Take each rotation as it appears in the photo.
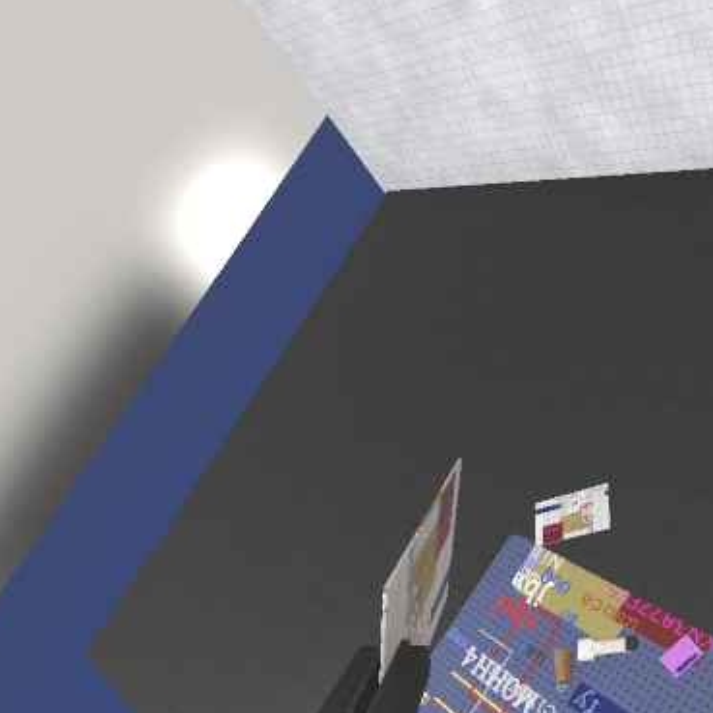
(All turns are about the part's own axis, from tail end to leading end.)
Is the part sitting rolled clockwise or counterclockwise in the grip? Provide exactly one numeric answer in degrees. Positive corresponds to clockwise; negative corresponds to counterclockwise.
+12
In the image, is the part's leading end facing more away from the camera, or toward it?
away
